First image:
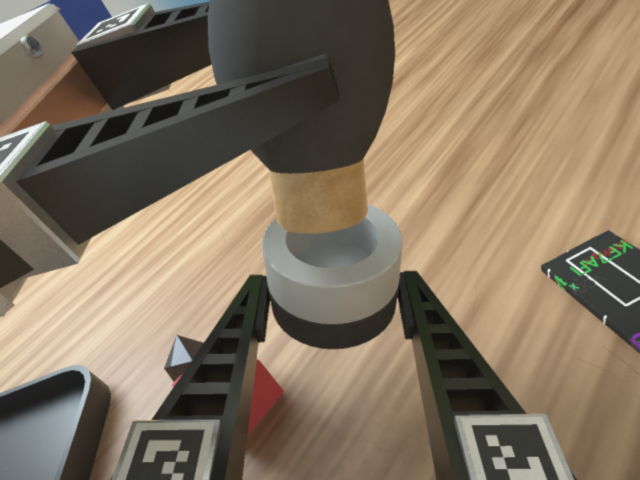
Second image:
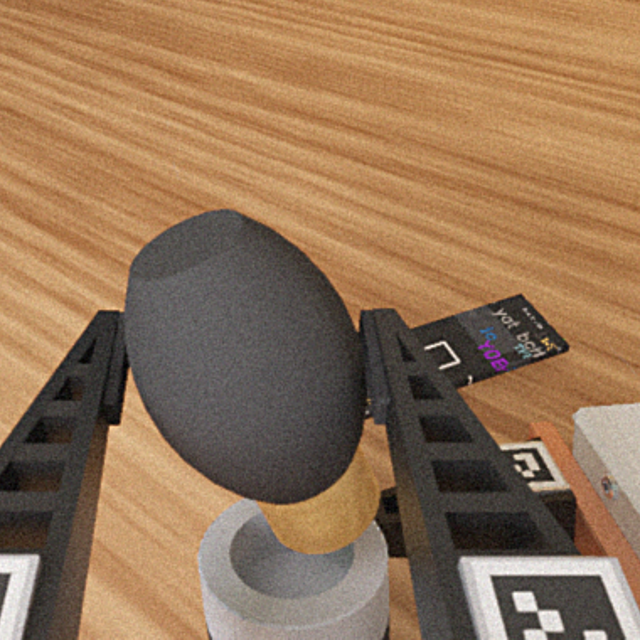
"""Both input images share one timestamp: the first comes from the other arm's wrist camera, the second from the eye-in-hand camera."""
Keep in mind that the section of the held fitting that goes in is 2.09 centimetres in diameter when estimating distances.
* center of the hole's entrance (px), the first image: (331, 236)
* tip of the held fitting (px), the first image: (322, 218)
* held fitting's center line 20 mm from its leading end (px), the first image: (312, 129)
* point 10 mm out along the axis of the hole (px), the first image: (331, 204)
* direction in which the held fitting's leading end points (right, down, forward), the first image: [0.12, 0.93, 0.34]
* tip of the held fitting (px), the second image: (326, 507)
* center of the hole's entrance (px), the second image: (291, 549)
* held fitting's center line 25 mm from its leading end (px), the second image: (272, 406)
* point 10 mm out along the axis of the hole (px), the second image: (287, 506)
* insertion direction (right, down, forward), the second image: [0.10, 0.93, 0.35]
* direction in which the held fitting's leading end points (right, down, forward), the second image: [0.42, 0.82, 0.38]
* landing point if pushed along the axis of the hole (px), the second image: (329, 555)
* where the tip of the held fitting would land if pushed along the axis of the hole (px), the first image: (324, 254)
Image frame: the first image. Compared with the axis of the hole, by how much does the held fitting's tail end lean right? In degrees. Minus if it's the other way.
-4
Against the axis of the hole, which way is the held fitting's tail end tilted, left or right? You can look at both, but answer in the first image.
left
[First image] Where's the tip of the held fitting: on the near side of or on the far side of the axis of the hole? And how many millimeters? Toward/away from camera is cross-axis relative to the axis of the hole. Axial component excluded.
6.9 mm to the near side
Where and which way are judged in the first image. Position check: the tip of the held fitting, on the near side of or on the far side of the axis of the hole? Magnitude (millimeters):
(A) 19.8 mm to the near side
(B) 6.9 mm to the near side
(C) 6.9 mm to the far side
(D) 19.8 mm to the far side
B
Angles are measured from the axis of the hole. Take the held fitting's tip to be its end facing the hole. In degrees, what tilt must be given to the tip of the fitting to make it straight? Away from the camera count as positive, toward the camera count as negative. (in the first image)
+19°
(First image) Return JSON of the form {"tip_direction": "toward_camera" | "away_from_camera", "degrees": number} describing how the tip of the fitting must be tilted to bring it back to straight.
{"tip_direction": "away_from_camera", "degrees": 19}
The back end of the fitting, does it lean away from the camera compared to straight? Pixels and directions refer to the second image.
No
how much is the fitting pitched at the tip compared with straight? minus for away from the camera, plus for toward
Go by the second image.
-5°
